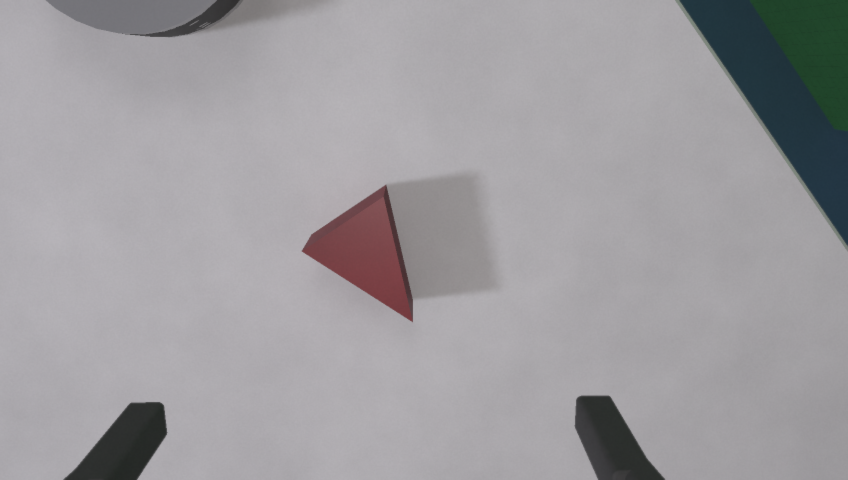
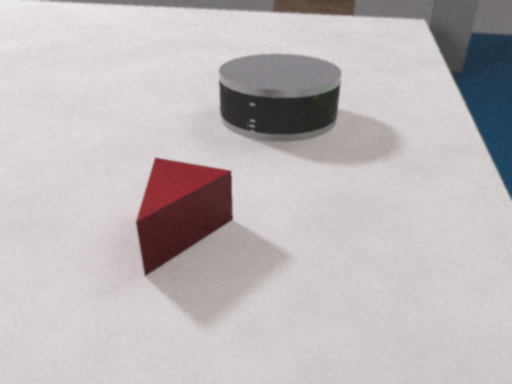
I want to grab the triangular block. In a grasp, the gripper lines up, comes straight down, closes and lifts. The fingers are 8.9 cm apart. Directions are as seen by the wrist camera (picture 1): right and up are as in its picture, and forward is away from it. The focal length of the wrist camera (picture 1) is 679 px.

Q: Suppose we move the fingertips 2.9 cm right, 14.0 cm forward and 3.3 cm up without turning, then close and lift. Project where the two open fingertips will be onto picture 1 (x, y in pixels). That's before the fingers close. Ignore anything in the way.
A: [361, 254] and [571, 251]

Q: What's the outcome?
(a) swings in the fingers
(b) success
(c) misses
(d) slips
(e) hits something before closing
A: e
